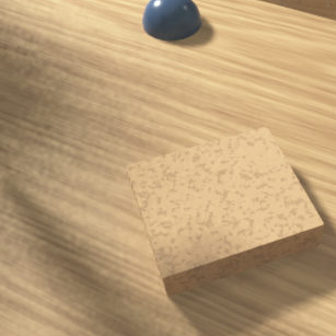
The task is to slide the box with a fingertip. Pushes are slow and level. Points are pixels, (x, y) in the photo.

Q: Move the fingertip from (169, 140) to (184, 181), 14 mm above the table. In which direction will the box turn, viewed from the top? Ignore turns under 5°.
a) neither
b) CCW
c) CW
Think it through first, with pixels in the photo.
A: In the photo, it goes mostly down.
The center of mass is at (221, 204).
The push's line passes left of the center of mass.
Pushing down, left of the center of mass, turns it counterclockwise.
Answer: b
